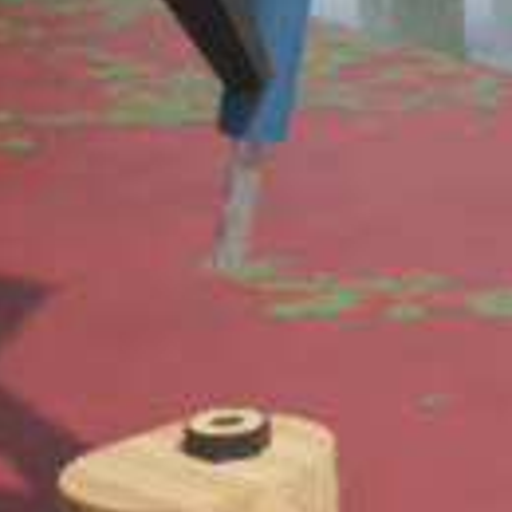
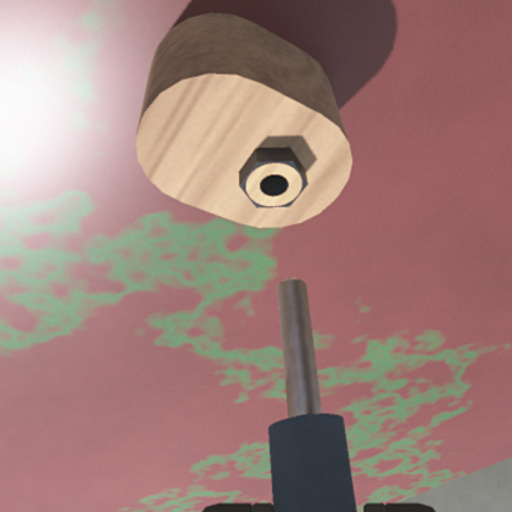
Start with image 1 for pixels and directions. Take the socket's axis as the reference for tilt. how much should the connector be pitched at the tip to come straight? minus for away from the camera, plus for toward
+5°
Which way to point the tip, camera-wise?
Toward the camera.
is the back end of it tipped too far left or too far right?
right
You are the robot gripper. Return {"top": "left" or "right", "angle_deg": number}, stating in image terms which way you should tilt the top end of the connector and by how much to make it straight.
{"top": "left", "angle_deg": 12}
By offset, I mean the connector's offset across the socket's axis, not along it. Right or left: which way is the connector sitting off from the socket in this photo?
right
